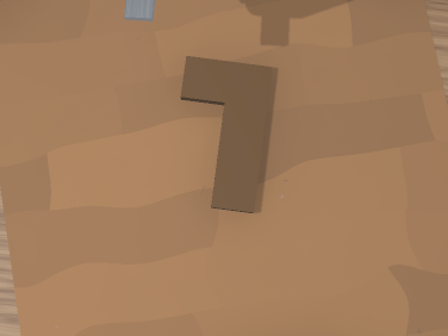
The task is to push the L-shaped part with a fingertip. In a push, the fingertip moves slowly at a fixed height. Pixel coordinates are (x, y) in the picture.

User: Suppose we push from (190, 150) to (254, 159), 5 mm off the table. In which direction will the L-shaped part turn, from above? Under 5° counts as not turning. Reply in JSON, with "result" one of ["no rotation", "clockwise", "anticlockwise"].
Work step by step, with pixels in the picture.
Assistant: In the picture, it goes mostly right.
The center of mass is at (232, 123).
The push's line passes below the center of mass.
Pushing right, below the center of mass, turns it counterclockwise.
Answer: {"result": "anticlockwise"}
